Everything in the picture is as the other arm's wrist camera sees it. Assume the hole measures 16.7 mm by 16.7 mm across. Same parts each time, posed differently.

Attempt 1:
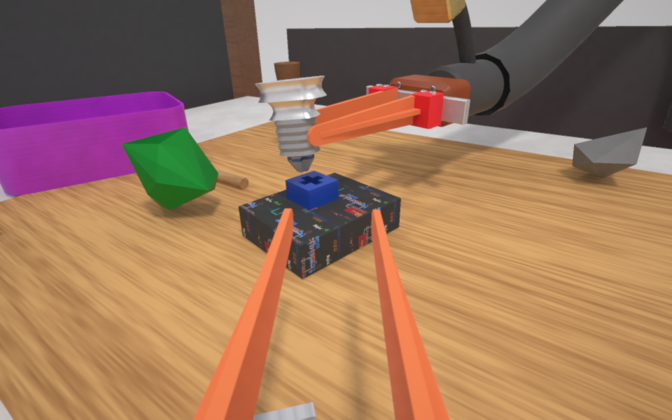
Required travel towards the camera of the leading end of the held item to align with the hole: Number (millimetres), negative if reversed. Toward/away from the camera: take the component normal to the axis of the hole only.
-4
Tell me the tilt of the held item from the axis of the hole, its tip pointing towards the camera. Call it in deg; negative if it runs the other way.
5
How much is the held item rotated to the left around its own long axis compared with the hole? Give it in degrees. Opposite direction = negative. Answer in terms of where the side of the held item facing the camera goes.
-32
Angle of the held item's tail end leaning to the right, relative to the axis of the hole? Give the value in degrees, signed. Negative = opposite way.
-5
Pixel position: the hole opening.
[311, 180]
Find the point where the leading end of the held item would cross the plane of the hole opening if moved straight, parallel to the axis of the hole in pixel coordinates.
[303, 182]

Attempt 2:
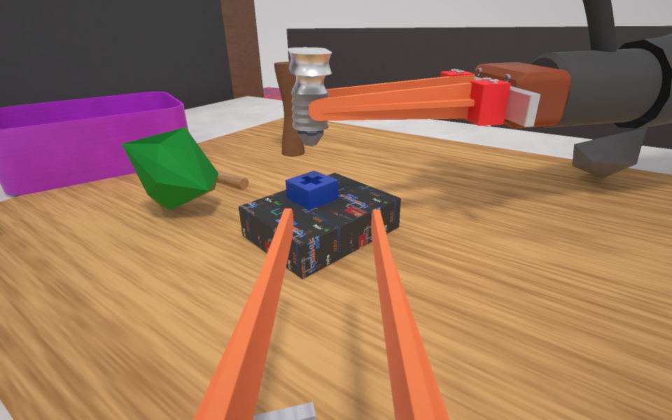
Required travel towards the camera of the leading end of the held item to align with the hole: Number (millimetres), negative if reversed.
2
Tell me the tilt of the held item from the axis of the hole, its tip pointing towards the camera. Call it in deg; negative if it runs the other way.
-1
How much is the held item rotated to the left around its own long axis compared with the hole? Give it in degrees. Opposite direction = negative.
33
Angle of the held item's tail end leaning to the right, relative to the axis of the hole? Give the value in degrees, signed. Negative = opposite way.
2
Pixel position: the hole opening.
[311, 180]
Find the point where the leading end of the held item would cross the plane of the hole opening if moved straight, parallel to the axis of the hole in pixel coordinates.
[312, 179]

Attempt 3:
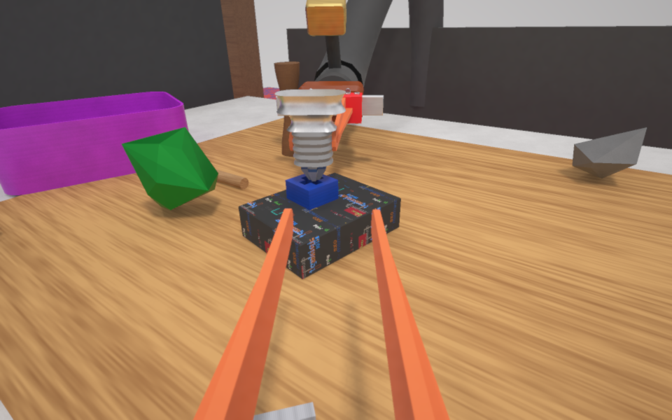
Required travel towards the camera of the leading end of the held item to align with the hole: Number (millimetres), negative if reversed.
0
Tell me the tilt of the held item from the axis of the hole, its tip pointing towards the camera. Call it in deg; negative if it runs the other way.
0
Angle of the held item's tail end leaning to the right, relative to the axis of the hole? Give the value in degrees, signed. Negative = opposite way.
0
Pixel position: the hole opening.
[311, 180]
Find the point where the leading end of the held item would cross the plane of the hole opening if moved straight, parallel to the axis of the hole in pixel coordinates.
[314, 179]

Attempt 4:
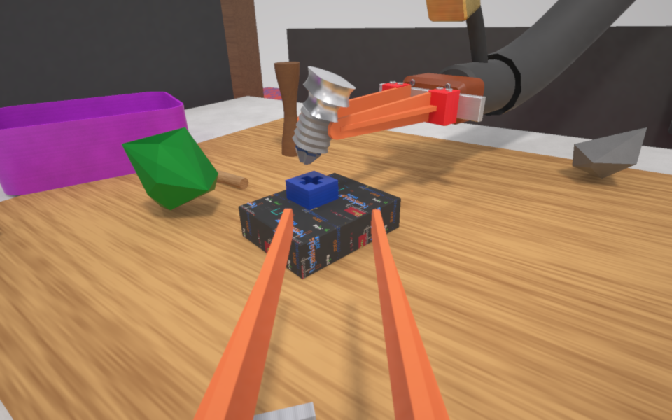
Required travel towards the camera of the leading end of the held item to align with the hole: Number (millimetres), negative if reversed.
1
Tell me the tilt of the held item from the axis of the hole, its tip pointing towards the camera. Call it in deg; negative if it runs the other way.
-2
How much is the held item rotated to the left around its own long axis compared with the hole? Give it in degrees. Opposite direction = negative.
23
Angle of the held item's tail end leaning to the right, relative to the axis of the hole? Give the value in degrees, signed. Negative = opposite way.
19
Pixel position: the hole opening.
[311, 180]
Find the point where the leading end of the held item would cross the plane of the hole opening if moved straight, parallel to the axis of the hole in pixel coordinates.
[305, 179]

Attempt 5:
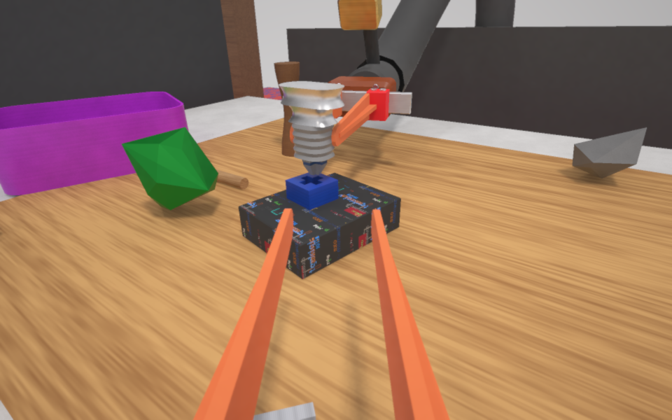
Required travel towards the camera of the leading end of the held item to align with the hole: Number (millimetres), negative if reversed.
0
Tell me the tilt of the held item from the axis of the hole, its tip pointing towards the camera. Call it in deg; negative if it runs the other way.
0
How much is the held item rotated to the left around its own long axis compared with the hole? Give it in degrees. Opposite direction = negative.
-12
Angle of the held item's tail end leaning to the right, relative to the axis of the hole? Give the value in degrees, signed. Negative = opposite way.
0
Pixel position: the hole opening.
[311, 180]
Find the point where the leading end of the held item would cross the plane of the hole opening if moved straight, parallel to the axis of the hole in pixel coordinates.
[315, 179]

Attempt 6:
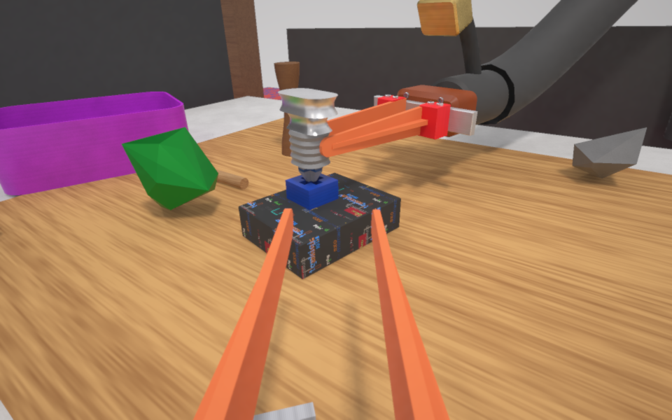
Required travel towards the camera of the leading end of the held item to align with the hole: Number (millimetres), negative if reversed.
0
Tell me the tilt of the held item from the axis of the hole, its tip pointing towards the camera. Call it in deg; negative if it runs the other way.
0
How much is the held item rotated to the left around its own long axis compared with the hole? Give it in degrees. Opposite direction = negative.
0
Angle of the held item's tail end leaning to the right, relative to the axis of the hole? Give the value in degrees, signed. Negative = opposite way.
0
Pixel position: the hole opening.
[311, 180]
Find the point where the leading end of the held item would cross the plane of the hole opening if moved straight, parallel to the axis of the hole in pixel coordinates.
[311, 180]

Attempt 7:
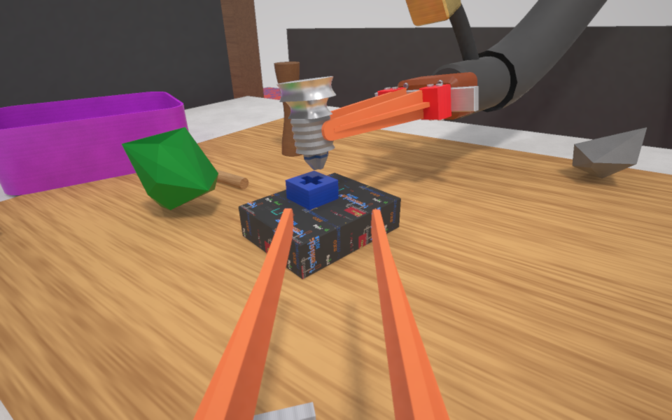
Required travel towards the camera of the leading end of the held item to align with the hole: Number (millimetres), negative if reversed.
2
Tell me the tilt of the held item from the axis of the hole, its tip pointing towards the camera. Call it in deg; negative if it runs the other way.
6
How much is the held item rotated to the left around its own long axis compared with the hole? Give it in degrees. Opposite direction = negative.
0
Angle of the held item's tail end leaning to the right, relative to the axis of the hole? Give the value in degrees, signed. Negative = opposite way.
-7
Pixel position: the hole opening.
[311, 180]
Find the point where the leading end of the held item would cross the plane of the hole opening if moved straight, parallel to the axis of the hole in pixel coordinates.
[318, 178]
